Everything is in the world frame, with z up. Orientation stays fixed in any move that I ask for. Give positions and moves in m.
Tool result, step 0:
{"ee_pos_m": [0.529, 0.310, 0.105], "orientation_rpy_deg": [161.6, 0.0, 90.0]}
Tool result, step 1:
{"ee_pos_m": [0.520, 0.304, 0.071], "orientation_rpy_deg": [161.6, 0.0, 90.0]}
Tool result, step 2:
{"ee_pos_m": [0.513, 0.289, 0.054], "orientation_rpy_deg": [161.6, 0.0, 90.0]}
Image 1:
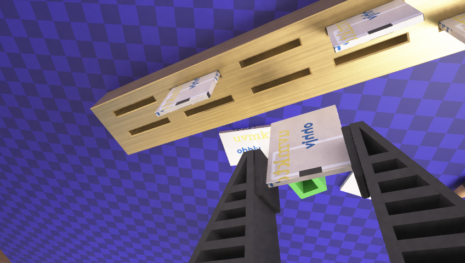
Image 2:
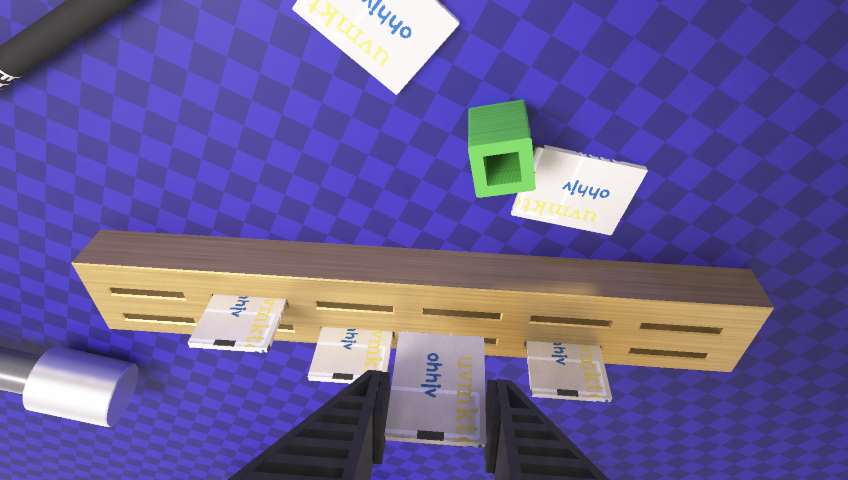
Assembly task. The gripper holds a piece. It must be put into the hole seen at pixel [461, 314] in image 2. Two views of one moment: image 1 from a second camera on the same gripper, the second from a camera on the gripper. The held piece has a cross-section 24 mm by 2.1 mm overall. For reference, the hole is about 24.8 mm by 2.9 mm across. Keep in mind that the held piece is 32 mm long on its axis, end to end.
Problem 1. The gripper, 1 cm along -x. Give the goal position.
[0.503, 0.289, 0.054]

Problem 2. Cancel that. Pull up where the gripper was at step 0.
[0.529, 0.310, 0.105]

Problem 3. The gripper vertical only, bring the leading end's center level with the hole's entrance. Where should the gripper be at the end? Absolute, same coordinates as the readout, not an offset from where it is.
[0.513, 0.289, 0.038]

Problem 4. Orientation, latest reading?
[161.6, 0.0, 90.0]
